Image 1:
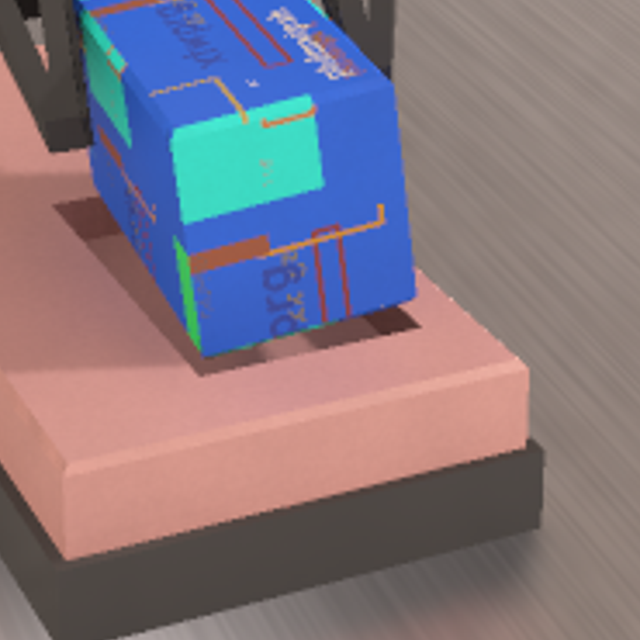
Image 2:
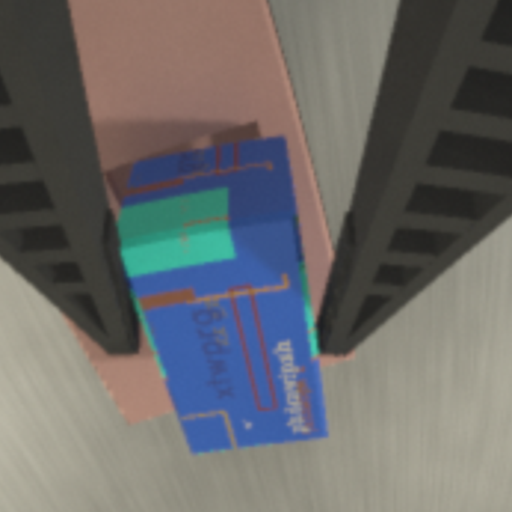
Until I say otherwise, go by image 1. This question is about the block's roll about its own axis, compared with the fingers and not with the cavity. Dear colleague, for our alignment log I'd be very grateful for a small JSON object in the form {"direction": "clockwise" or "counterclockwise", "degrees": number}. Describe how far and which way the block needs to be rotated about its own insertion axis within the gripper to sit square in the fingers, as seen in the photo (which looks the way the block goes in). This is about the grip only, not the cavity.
{"direction": "clockwise", "degrees": 12}
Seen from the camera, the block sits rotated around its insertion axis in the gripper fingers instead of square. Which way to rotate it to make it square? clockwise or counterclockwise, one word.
clockwise
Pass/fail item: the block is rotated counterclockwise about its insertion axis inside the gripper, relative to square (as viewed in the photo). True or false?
True
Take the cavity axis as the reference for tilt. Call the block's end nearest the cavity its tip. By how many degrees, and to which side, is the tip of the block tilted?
6° to the right
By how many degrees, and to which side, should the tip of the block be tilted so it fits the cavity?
6° to the left
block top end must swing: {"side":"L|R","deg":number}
{"side":"R","deg":6}
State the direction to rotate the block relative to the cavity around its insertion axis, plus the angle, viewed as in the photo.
counterclockwise, 5°
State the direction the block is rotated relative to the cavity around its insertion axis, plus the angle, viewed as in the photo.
clockwise, 5°
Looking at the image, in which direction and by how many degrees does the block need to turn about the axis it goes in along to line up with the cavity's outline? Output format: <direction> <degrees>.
counterclockwise 5
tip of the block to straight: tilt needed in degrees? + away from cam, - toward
-3°
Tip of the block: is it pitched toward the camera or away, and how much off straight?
Away, 3°
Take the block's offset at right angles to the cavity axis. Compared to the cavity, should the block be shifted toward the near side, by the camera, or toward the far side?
Toward the near side, 1.0 mm.
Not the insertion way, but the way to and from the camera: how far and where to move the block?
1.0 mm closer to the camera
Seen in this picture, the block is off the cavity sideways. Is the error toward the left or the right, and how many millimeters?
Toward the right, 2.3 mm
